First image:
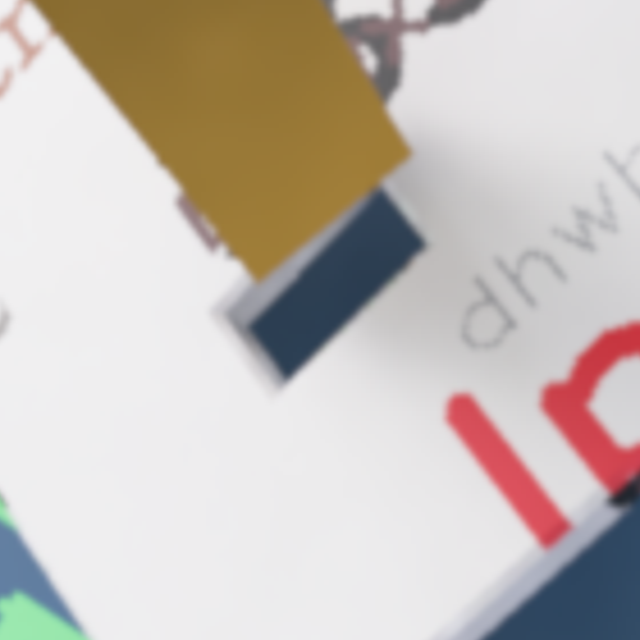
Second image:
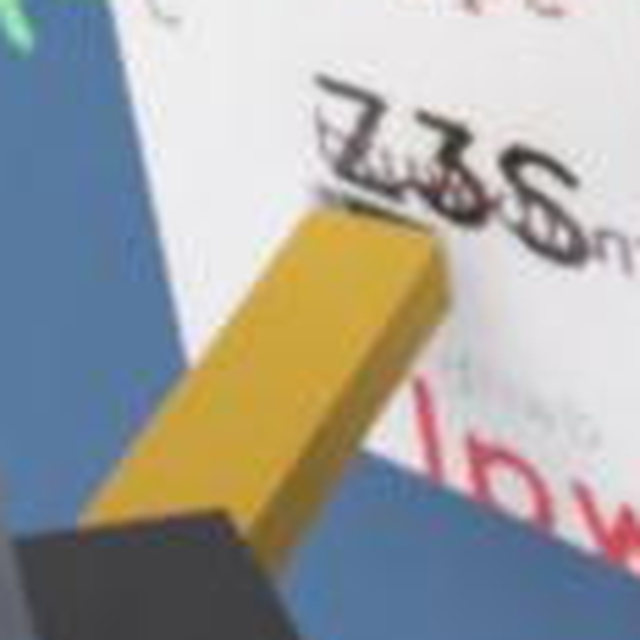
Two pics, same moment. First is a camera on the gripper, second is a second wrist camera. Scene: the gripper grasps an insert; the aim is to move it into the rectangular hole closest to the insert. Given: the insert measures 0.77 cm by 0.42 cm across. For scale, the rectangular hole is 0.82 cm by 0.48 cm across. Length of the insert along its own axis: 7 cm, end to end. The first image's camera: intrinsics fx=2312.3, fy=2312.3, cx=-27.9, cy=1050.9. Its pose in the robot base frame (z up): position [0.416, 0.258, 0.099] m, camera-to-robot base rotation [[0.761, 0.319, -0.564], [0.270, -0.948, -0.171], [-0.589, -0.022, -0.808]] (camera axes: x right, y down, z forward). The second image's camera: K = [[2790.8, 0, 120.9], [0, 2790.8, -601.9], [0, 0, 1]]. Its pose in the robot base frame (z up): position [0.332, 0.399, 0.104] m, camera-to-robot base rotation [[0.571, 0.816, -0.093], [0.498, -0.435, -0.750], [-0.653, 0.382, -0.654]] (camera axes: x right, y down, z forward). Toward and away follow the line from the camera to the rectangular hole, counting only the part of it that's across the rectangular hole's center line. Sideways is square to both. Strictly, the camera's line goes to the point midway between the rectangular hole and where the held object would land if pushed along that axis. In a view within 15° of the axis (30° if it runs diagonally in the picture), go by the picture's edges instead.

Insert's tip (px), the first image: (310, 189)
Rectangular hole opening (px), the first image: (317, 277)
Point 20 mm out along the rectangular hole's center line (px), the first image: (41, 104)
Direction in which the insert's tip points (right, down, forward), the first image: [0.45, 0.14, 0.88]
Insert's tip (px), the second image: (384, 248)
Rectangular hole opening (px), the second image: (377, 243)
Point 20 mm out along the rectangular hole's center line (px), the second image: (132, 484)
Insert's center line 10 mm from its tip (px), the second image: (296, 377)
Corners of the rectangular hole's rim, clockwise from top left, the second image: (310, 183), (434, 231), (446, 305), (323, 255)
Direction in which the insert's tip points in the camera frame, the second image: [0.50, -0.39, 0.77]
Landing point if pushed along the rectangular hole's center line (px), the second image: (406, 227)
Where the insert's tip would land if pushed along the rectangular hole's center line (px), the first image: (332, 204)
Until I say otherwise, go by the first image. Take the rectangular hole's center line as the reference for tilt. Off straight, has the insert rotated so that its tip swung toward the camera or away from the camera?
Away from the camera
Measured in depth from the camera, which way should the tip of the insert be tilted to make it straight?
Toward the camera
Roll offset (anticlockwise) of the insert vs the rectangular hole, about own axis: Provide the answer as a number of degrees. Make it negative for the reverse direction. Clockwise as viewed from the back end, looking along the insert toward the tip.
0
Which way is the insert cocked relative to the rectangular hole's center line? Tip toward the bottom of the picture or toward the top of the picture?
Down
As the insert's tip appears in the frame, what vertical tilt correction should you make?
Tip tilted up
